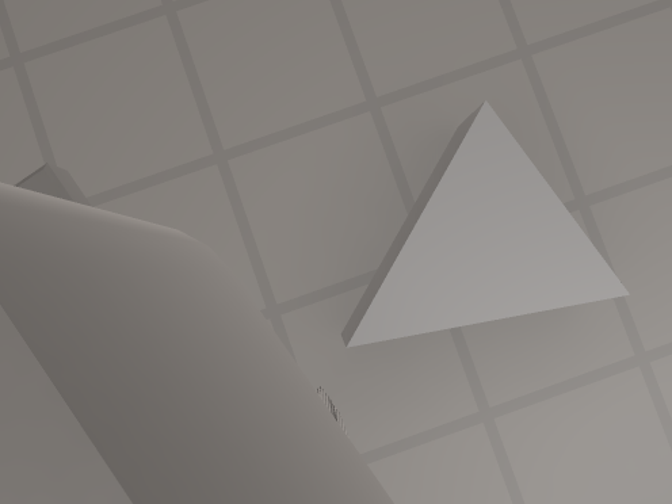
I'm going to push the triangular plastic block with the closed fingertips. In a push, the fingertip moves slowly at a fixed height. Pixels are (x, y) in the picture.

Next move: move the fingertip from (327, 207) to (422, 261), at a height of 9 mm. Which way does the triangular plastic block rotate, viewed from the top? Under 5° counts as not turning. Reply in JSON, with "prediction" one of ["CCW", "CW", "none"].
{"prediction": "CCW"}

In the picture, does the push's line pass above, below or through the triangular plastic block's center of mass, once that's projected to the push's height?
Below it

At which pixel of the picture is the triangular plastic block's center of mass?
(472, 247)

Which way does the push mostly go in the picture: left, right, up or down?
right
